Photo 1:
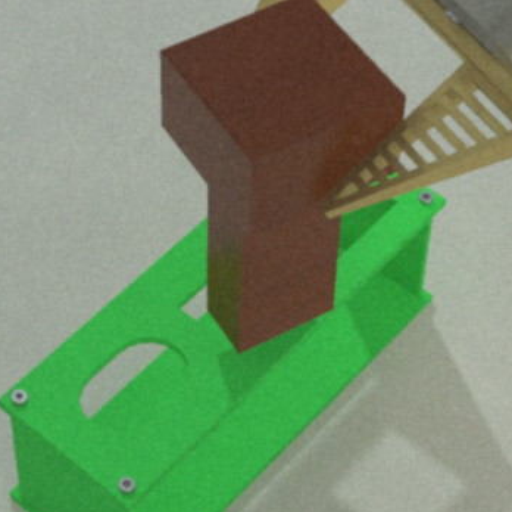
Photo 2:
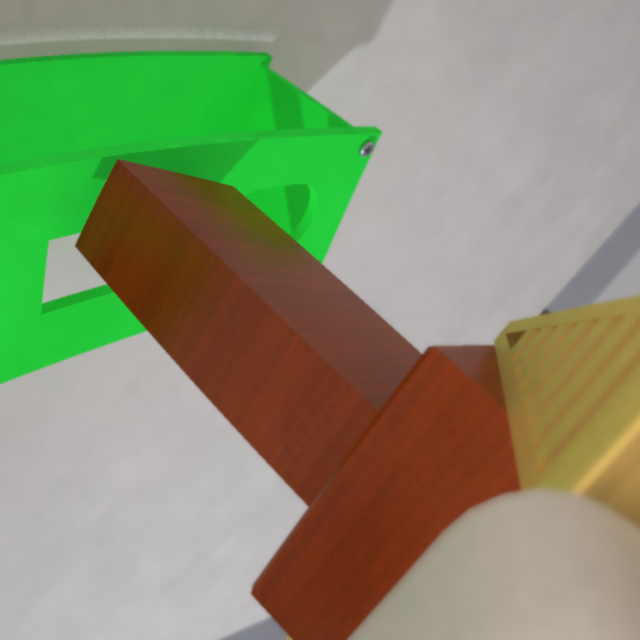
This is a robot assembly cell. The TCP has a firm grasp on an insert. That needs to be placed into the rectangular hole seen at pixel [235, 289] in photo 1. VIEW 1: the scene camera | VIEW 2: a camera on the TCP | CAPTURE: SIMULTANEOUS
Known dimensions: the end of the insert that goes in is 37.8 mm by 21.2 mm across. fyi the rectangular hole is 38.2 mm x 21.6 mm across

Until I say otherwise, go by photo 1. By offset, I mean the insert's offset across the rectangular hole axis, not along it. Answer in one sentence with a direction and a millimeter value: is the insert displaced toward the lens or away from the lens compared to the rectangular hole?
It is displaced 15 mm toward the lens.
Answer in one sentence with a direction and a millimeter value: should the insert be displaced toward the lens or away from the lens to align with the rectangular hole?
It should be displaced 15 mm away from the lens.
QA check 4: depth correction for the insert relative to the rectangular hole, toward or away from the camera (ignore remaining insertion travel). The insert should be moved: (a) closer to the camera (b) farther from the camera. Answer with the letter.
b
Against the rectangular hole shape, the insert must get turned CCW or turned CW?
CCW
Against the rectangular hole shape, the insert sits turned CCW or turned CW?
CW
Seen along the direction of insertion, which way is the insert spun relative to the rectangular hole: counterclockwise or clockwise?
It's spun clockwise.
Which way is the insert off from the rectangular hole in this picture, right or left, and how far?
Right, 12 mm
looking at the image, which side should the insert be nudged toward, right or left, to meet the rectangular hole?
left
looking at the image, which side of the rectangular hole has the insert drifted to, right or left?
right
